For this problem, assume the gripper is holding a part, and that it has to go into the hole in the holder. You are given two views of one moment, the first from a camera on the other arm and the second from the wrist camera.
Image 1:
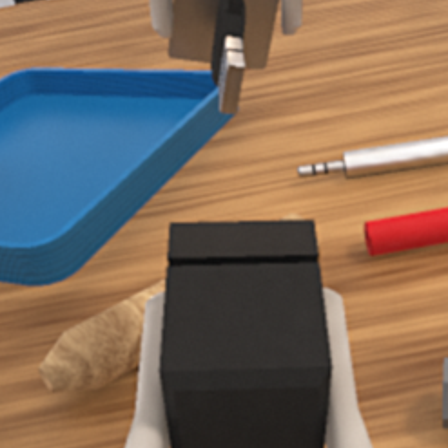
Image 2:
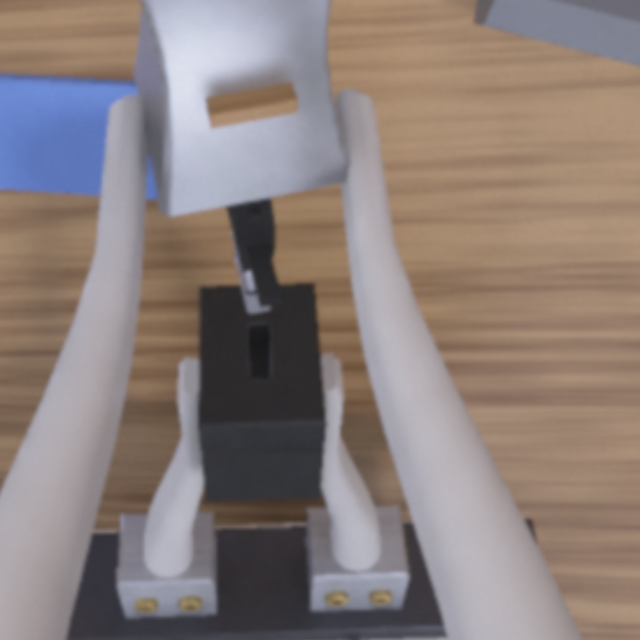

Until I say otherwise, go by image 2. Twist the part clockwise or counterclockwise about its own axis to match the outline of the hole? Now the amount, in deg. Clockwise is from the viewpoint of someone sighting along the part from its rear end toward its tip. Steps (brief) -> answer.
Across its tip, its midline runs from (241, 285) to (263, 281)
Matched to the hole, that would run from (241, 283) to (263, 282)
So it's rolled about 10° counterclockwise
So: 10 deg clockwise
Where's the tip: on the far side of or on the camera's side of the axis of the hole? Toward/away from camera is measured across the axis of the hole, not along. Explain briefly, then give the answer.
Image 2: tip at (252, 283), hole at (259, 349)
Image 1: tip at (232, 90), hole at (243, 287)
Let g be the gap along the axis, d the offset away from image 2's camera, and s the offset to the right in image 2
s ≈ -0.7 mm
In image 2 it looks 7.1 mm out along the axis: 0.52 g + 0.85 d = 7.1
In image 1 it looks 28.0 mm out along the axis: 0.7 g - 0.72 d + 0.01 s = 28.0
Solving: g = 29.8 mm, d = -9.9 mm
So: camera's side
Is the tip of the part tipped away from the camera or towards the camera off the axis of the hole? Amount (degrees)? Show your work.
If it were straight, the part would be seen about 35° from end-on
It's seen about 36° from end-on
Its rear end leans 36 - 35 = 1° away from the camera, so its tip points towards the camera
So: 1 deg towards
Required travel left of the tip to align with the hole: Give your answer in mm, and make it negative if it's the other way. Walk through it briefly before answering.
Tip at (252, 283), hole at (259, 349)
Gap along the axis ≈ 29.9 mm
Pushed straight in, it lands at (255, 417)
Its miss has a component of 5.6 px left
Scale that way ≈ 7.51 px/mm
Offset = 5.6 / 7.51 = 0.7 mm
So: -0.7
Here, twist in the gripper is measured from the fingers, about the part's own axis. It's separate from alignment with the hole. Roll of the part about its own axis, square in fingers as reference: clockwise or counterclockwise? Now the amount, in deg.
10 deg counterclockwise
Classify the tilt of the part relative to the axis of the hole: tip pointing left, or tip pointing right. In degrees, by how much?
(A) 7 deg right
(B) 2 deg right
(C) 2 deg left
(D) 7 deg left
B
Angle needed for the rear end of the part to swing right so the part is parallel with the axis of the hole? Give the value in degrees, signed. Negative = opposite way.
+2
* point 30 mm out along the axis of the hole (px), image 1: (240, 148)
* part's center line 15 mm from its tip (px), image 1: (227, 39)
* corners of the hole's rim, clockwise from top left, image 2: (248, 324), (269, 323), (271, 376), (250, 377)
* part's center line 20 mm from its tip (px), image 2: (241, 158)
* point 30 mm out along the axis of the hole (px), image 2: (258, 210)
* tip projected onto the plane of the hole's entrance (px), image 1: (234, 226)
